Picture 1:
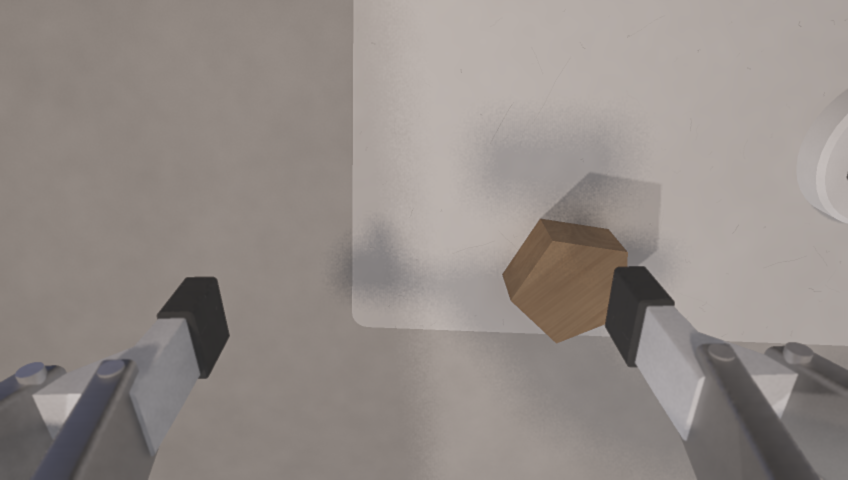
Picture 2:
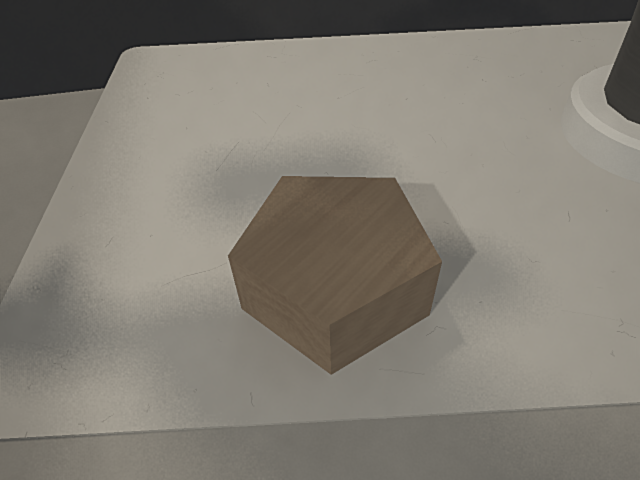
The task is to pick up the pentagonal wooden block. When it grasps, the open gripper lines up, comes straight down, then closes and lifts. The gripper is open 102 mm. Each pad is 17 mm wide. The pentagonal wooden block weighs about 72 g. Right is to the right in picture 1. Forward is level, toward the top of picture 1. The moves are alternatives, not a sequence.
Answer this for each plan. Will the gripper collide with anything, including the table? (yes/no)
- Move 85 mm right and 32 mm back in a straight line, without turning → no
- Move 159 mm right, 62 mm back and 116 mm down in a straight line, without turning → no
